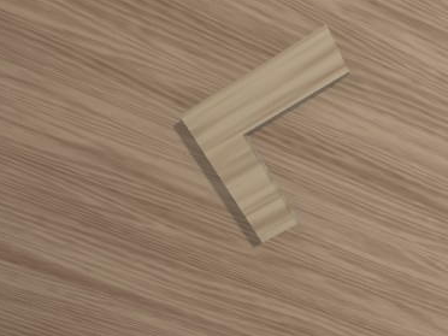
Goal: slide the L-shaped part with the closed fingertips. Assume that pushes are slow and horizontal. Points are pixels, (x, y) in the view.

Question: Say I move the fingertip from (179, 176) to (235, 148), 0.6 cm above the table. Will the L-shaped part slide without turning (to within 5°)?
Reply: Yes
